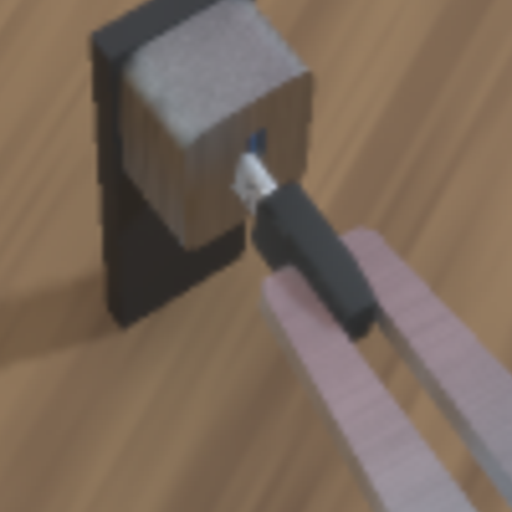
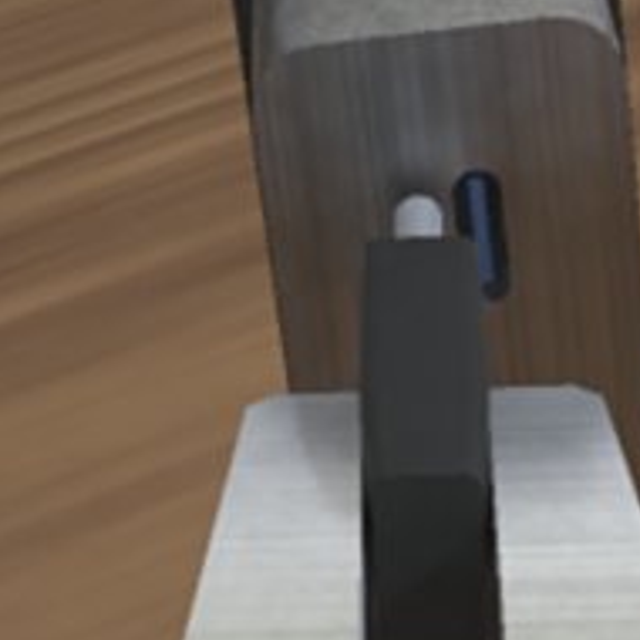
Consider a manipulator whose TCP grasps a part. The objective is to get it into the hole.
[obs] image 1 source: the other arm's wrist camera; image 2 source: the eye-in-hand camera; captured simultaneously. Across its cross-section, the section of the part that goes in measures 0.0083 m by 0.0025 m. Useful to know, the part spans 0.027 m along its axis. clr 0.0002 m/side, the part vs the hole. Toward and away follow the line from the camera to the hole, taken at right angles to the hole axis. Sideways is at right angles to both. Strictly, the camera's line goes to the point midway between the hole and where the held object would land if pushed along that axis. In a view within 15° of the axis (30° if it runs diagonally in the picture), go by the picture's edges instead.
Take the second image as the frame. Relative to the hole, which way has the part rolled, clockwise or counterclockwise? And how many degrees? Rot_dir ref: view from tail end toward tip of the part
clockwise, 5°
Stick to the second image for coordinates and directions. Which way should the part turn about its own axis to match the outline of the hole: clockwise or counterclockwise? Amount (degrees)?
counterclockwise, 5°
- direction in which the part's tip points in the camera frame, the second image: [0.00, -0.34, 0.94]
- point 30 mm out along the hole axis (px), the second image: x=530, y=569
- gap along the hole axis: 2 mm
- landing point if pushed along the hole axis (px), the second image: x=418, y=244
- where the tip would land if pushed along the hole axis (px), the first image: x=234, y=160
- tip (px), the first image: x=242, y=170
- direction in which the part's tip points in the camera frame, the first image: [-0.53, -0.74, 0.41]
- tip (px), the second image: x=419, y=260
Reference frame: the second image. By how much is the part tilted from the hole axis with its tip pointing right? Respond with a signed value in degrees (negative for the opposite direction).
2
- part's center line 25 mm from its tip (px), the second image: x=429, y=541
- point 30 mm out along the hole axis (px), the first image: x=394, y=316
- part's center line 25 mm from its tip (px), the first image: x=350, y=316
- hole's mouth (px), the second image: x=482, y=237
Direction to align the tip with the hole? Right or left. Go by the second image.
right
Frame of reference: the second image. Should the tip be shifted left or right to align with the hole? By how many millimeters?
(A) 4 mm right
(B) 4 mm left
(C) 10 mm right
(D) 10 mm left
A
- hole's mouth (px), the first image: x=257, y=147
